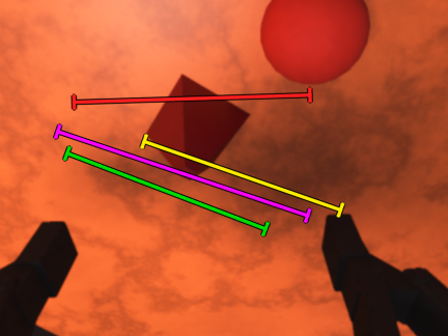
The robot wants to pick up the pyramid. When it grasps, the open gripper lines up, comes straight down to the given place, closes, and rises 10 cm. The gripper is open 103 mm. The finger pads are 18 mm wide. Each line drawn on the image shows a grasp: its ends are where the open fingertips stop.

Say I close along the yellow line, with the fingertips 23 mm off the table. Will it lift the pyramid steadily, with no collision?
Yes.
